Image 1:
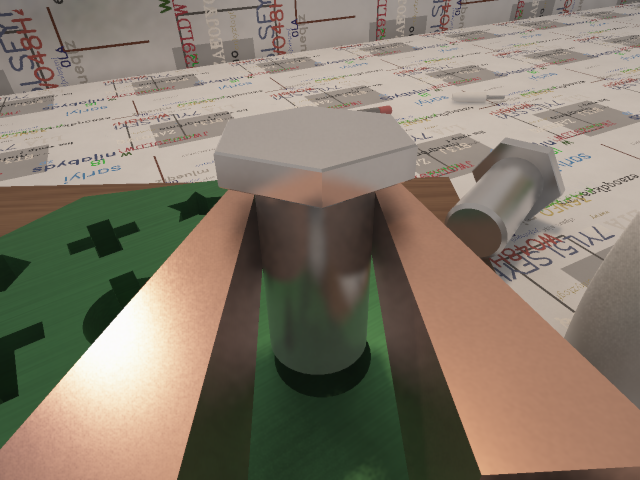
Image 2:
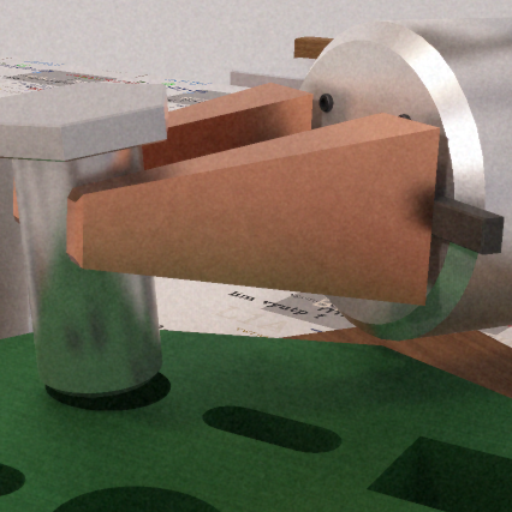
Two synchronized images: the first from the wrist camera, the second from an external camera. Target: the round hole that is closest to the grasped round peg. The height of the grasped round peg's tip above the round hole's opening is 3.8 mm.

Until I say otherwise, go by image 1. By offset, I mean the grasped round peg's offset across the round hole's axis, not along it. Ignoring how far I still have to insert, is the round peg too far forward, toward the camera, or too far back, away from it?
It's too far back.
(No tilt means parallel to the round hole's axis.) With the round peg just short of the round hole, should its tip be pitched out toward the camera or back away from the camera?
Back away from the camera
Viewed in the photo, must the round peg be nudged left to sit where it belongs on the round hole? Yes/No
No
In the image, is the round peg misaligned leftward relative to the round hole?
Yes
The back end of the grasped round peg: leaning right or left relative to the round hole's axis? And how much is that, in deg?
1° right
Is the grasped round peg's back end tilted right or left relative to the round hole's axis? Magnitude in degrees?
1° right
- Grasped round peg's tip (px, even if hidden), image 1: [318, 340]
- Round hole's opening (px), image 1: [322, 353]
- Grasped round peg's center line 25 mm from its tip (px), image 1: [317, 279]
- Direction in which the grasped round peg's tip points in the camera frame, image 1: [0.01, 0.86, 0.52]
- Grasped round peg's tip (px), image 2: [101, 374]
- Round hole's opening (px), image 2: [107, 385]
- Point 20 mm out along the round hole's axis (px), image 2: [107, 309]
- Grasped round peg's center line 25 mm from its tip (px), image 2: [90, 279]
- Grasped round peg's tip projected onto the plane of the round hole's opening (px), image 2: [101, 388]
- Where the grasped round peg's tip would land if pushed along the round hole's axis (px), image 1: [319, 348]
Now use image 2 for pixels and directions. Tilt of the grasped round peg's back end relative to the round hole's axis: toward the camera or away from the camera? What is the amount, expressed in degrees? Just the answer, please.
1° toward
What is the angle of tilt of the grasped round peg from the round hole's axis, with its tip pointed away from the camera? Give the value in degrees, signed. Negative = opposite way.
1
